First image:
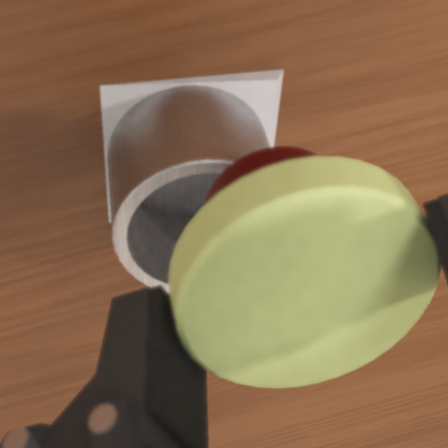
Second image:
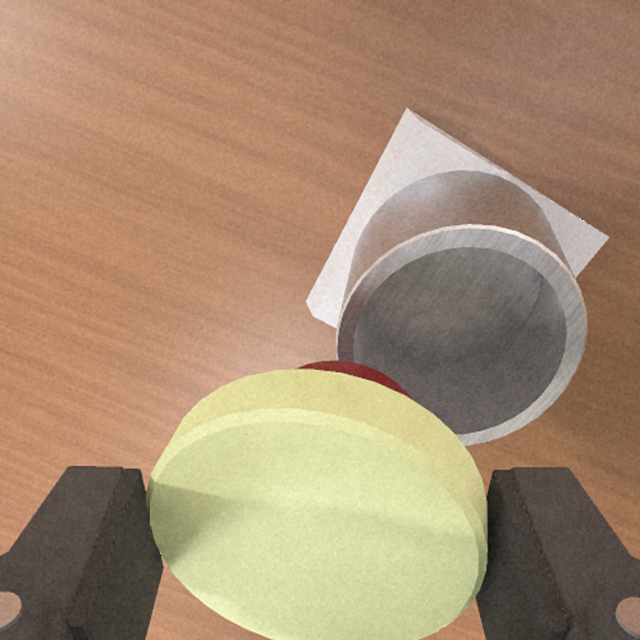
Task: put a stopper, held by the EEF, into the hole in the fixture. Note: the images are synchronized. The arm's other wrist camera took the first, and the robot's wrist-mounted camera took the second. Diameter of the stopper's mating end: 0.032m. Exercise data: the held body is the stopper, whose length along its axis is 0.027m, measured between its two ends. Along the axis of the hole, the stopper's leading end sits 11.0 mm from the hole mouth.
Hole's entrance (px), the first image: (203, 234)
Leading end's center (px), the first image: (271, 205)
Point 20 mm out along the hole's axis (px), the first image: (217, 302)
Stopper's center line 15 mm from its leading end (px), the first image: (292, 256)
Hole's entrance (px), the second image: (455, 351)
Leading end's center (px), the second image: (340, 432)
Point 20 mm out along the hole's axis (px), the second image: (462, 422)
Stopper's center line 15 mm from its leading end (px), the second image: (323, 495)
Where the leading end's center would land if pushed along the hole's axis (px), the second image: (346, 395)
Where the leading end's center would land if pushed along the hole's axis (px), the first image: (260, 170)
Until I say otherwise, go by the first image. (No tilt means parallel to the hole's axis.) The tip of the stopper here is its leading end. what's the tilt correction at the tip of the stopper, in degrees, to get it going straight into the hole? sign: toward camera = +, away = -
+2°
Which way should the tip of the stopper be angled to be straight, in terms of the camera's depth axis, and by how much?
Toward the camera, 2°
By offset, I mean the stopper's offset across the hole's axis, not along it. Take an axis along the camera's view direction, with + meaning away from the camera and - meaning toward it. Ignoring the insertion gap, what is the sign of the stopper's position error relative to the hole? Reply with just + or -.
-
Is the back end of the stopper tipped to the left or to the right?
right
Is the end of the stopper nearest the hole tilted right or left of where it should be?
left
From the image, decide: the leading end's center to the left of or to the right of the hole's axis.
Right
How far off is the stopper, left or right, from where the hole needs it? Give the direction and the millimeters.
14.7 mm right
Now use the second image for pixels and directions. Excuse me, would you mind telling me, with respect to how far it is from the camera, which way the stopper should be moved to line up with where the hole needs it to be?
Nearer the camera
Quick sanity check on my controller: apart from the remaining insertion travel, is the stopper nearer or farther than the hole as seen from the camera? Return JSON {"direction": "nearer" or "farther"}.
{"direction": "farther"}
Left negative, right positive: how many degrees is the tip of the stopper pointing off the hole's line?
4°
